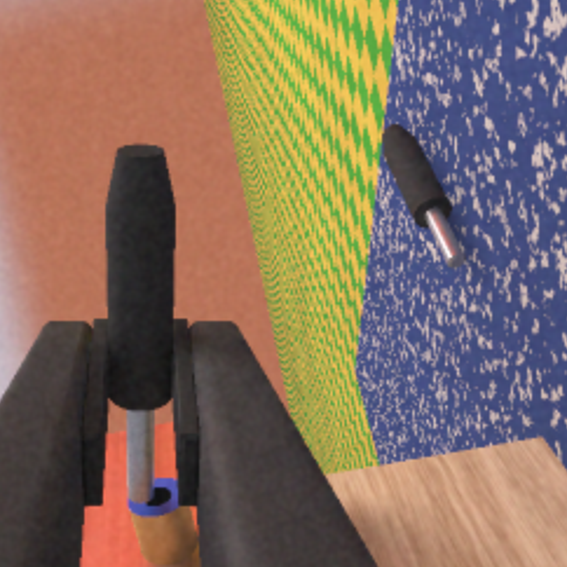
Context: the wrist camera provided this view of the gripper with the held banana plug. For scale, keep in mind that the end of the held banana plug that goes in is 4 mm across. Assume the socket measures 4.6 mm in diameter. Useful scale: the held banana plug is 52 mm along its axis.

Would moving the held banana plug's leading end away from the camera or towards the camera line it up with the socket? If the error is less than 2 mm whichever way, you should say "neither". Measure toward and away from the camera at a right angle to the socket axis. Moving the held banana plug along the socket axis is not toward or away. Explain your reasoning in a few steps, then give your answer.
Tip at (140, 498), socket at (157, 496)
Gap along the axis ≈ 1.6 mm
Pushed straight in, it lands at (142, 506)
Its miss has a component of 5.1 px towards the camera
Scale that way ≈ 4.02 px/mm
Offset = 5.1 / 4.02 = 1.3 mm
Answer: neither

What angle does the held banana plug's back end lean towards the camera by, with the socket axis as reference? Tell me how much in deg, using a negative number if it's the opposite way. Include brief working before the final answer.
If it were straight, the held banana plug would be seen about 54° from end-on
It's seen about 52° from end-on
Its back end leans 54 - 52 = 2° towards the camera, so its tip points away from the camera
Answer: 2

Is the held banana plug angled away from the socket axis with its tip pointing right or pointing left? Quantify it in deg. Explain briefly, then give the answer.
Tip at (140, 498)
50 mm back along its center line: (140, 169)
If it were straight, that would be at (52, 178)
The difference has a component of 87.0 px right
At about 8.18 px/mm, that's 87.0 / 8.18 = 10.6 mm
Its back end leans asin(10.6 / 50) = 12° that way, so its tip points left
Answer: Left, 12 deg

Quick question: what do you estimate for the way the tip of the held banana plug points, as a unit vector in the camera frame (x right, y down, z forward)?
[0.00, 0.88, 0.48]

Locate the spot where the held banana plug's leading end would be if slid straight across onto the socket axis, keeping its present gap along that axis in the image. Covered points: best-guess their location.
(155, 488)

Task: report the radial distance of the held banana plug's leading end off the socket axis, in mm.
2.8 mm
